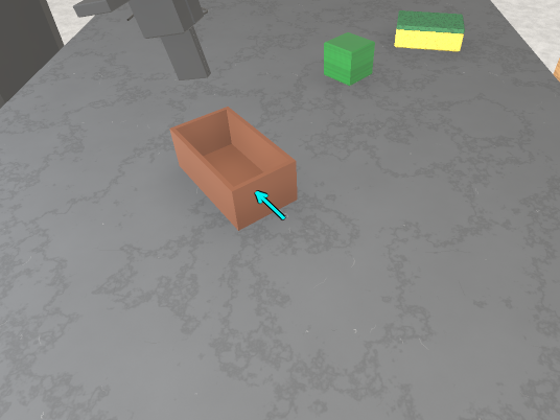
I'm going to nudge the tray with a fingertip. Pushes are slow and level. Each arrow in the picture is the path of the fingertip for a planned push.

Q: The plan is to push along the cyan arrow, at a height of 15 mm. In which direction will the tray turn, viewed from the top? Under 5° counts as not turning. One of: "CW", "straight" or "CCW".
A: straight
